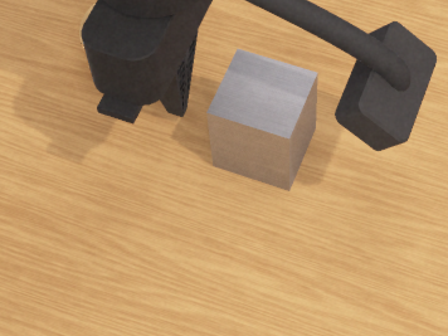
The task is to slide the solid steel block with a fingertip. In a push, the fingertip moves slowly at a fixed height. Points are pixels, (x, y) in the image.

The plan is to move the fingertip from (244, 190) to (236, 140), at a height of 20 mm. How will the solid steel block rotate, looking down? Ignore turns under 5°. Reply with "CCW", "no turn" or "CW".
CW
